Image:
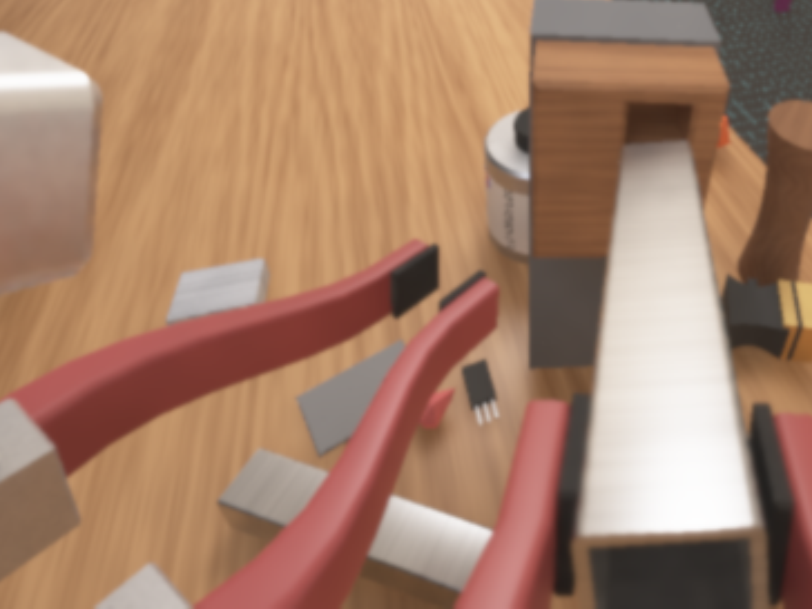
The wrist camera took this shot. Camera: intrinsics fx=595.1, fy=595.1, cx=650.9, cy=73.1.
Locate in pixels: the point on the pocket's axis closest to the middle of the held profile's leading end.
(666, 174)
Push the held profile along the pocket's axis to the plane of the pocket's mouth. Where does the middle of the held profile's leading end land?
(650, 134)
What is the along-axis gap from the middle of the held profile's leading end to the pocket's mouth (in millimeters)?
19.6 mm
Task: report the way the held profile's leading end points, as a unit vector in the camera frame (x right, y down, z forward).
[0.00, -0.24, 0.97]
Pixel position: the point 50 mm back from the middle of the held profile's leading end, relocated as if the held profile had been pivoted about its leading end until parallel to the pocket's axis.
(686, 328)
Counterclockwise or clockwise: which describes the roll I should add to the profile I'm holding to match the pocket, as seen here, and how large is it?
Clockwise, 9°.
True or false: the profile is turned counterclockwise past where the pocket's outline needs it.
True
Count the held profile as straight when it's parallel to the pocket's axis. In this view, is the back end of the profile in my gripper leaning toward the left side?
Yes
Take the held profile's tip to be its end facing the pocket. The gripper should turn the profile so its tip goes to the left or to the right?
So the tip goes to the left.
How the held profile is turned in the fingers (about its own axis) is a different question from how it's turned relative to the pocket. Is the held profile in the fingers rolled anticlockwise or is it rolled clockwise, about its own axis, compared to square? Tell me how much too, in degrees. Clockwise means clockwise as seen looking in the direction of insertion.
anticlockwise, 8°
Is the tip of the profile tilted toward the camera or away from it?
away
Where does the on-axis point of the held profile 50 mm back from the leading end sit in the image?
(661, 274)
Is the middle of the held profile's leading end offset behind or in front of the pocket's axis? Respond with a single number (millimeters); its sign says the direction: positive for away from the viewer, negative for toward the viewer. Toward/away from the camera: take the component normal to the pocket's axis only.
-0.4
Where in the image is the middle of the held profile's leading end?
(658, 175)
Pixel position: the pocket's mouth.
(658, 133)
